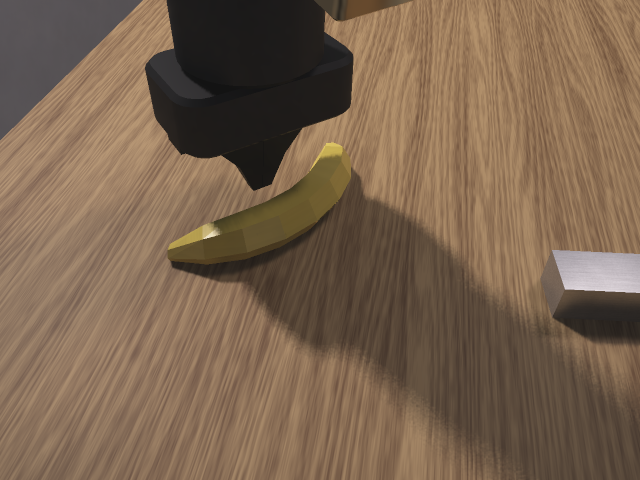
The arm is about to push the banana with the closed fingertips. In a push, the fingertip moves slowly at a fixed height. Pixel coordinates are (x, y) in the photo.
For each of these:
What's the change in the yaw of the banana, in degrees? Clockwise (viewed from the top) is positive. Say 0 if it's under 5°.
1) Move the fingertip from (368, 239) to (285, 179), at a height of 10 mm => -35
